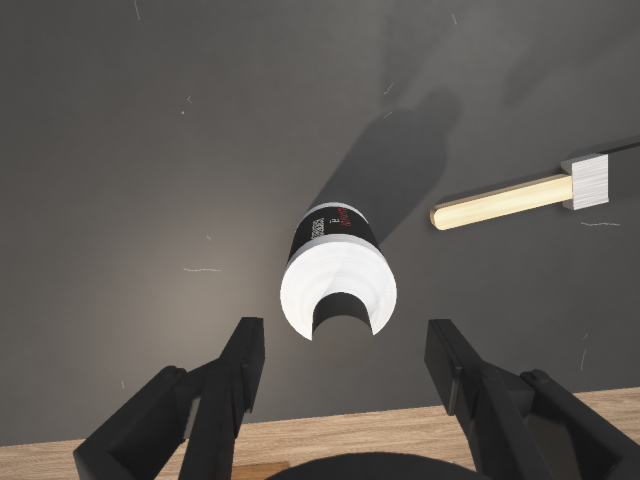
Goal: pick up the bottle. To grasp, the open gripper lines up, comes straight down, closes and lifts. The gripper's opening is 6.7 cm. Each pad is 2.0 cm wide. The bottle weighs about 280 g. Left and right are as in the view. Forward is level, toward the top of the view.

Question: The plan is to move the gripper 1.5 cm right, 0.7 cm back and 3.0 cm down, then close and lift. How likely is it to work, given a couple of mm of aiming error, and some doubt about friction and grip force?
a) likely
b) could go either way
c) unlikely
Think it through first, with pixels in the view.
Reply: Open fingertips: (303, 315) and (436, 316)
Their height above the table: 12.5 cm
Way in: clear.
The fingers overlap it by 2.3 cm from their tips.
Width at the pads: 3.0 cm
Once gripped, the pads press on it head-on.
Weight: about 280 g
Center of mass: (335, 267), 0.0 cm horizontally from the middle of where it's gripped
The pads can hold that.
Answer: a

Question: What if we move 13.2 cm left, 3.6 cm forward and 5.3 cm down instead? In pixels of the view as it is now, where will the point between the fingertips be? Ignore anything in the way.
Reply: (93, 221)

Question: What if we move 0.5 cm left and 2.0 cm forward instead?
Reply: (332, 295)

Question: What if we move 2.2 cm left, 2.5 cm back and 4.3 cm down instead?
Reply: (299, 333)

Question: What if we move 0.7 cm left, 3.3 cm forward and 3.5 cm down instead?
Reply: (327, 238)
